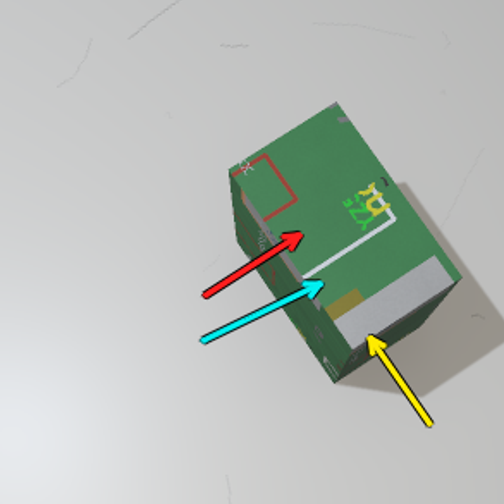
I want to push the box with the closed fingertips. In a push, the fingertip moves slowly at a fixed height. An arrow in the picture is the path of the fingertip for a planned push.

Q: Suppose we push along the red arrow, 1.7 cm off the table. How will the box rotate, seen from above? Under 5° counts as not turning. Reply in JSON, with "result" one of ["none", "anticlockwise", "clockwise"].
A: {"result": "clockwise"}
